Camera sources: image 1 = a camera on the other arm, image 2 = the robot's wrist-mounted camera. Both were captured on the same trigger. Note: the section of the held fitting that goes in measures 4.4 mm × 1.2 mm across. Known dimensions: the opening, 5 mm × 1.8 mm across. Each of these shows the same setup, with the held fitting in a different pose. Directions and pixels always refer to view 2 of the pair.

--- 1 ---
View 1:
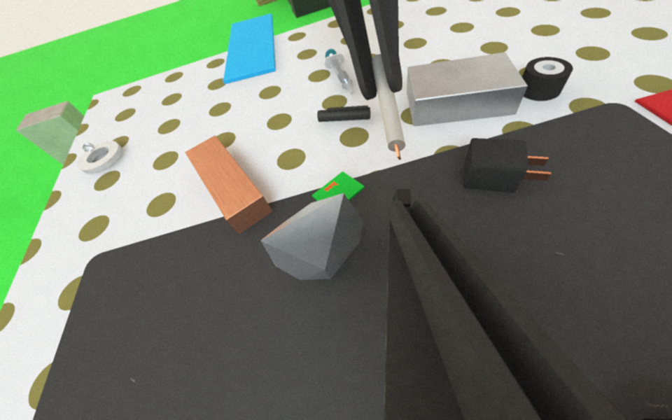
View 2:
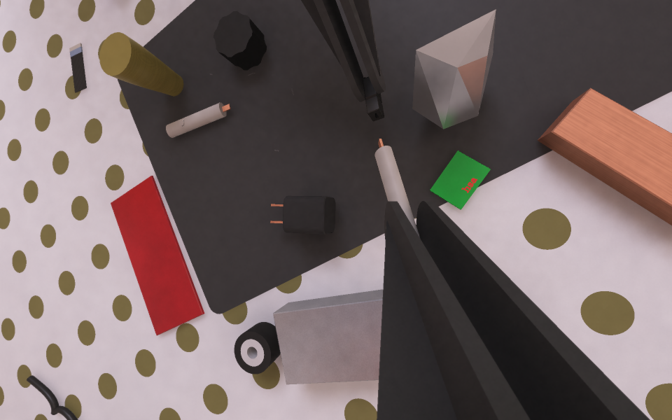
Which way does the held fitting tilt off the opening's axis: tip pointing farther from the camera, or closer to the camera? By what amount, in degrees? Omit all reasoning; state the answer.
4.4° farther
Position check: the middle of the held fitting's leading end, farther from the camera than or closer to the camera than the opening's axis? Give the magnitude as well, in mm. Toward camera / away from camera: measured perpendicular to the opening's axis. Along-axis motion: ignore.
4.0 mm closer
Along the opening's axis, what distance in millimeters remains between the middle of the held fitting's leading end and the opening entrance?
18.0 mm

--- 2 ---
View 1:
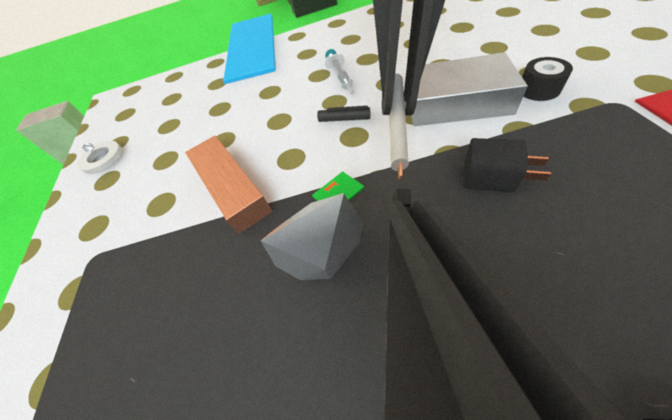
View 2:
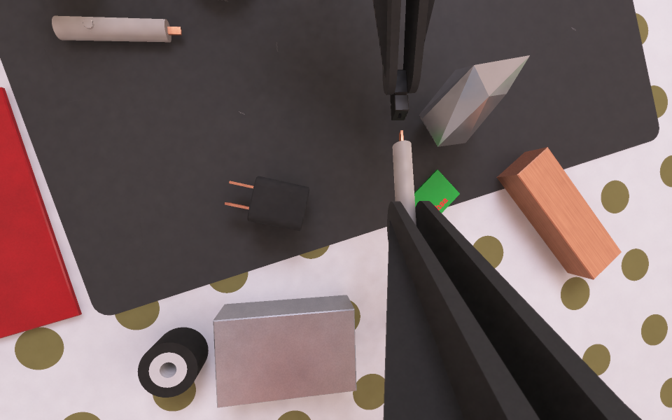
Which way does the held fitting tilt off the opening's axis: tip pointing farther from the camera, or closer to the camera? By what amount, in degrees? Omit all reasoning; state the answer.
0.0°
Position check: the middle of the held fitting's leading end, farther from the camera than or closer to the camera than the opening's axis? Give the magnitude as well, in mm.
0.0 mm
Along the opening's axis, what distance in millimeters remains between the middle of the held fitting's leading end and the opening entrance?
9.0 mm

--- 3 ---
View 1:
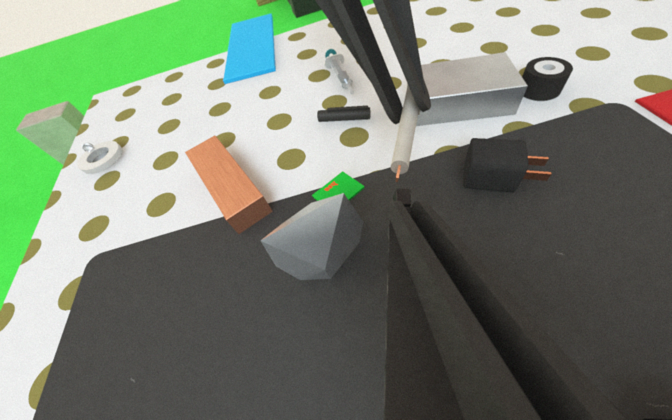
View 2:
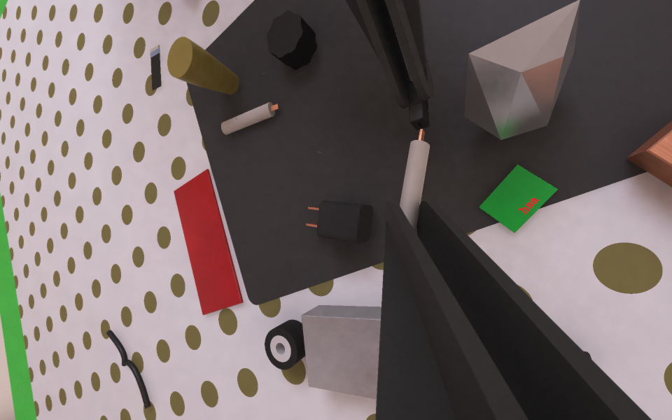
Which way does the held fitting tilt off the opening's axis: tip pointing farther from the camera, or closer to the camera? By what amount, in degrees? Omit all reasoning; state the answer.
4.7° closer
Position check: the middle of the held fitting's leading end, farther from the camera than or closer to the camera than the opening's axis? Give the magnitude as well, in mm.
3.8 mm closer
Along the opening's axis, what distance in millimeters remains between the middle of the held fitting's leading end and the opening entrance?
5.7 mm
